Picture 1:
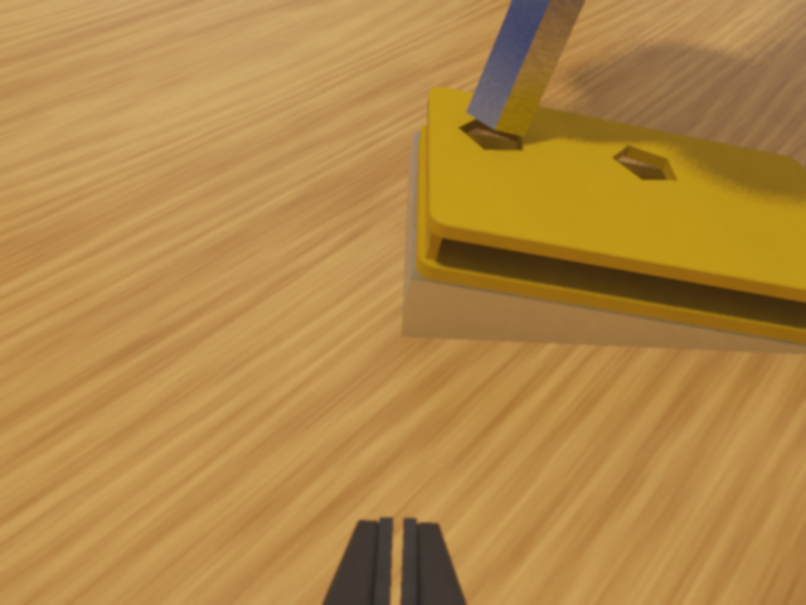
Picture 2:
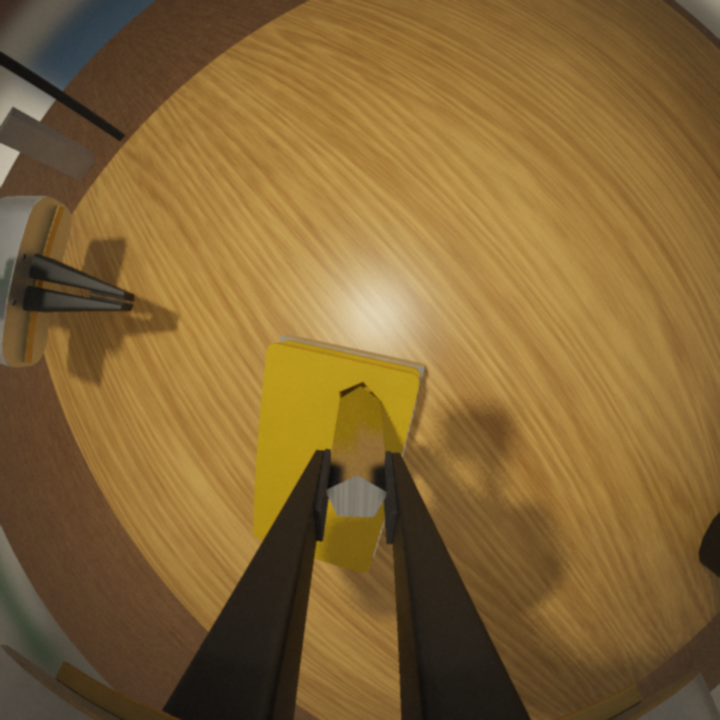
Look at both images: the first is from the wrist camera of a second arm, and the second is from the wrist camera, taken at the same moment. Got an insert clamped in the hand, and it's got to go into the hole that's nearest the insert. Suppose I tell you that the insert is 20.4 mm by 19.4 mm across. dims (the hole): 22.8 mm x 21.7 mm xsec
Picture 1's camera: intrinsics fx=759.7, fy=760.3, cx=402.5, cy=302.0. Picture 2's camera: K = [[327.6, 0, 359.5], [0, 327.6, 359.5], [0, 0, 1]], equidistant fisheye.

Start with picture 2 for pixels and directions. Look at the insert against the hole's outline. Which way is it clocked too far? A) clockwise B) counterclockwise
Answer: B

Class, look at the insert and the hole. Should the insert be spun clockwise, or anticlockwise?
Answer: clockwise

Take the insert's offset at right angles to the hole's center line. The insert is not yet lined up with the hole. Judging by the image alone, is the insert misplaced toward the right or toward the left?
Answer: Toward the right

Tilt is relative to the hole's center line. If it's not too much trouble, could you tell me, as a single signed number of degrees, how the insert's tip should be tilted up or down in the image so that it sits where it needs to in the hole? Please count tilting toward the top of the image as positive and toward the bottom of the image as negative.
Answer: -11°

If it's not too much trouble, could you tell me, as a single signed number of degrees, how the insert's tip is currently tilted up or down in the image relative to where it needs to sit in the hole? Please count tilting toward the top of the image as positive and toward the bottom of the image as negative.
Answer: +11°

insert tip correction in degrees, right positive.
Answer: 10

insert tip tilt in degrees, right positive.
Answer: -10

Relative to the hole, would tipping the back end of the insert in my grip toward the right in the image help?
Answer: No
